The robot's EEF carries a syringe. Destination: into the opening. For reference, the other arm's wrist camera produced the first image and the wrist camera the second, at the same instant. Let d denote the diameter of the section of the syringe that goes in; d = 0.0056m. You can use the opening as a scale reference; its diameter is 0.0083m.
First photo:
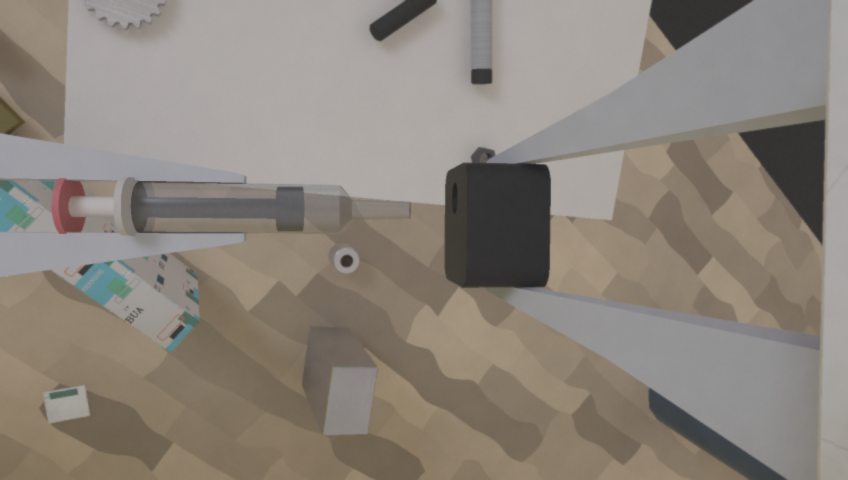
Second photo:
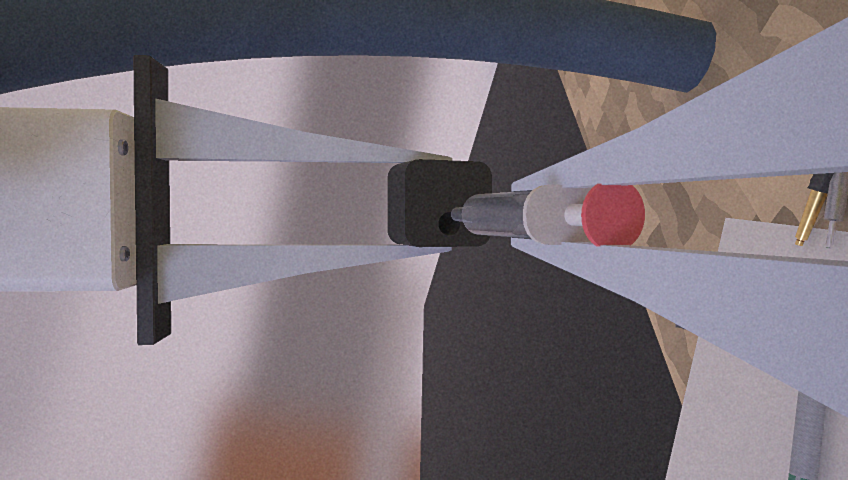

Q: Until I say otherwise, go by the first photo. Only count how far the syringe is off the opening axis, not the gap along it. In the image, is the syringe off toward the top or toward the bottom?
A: Bottom

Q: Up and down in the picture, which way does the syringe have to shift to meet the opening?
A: Up

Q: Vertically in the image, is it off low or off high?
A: Low

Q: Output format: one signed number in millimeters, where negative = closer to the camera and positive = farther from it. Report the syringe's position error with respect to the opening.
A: -2.3
